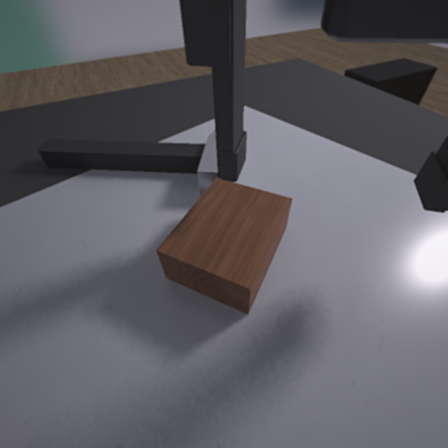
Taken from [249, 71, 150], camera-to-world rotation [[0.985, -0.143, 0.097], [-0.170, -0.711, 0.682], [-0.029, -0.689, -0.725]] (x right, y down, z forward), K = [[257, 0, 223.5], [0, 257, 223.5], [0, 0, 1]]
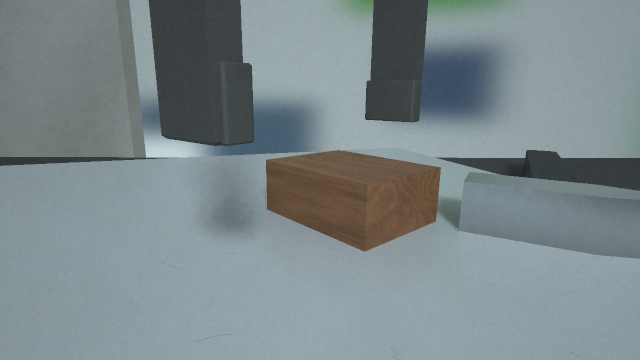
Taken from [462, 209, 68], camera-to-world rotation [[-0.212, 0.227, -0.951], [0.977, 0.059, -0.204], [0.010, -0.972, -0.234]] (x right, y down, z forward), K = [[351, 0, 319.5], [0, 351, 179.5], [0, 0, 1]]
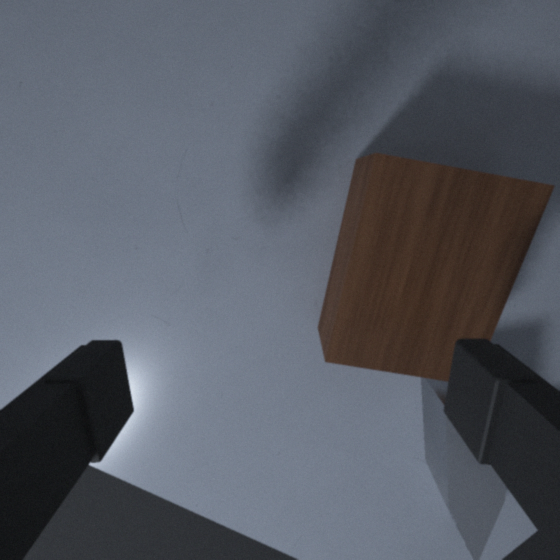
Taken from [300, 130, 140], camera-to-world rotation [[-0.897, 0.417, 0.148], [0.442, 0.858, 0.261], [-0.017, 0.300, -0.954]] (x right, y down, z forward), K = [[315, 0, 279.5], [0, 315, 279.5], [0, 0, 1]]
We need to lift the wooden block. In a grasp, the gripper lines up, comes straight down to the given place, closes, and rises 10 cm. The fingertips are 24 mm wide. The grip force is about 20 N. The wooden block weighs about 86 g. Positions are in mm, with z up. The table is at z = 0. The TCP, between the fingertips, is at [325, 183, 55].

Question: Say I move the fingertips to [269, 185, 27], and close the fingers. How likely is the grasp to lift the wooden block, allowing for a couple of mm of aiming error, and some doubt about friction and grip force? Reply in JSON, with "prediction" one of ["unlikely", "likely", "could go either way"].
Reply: {"prediction": "likely"}

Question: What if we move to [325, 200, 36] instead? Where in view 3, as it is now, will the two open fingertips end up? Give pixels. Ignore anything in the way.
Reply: [179, 382] and [437, 382]

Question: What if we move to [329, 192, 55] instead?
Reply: [137, 404] and [447, 404]

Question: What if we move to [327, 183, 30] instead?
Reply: [155, 340] and [410, 340]

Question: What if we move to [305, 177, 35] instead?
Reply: [194, 311] and [470, 309]
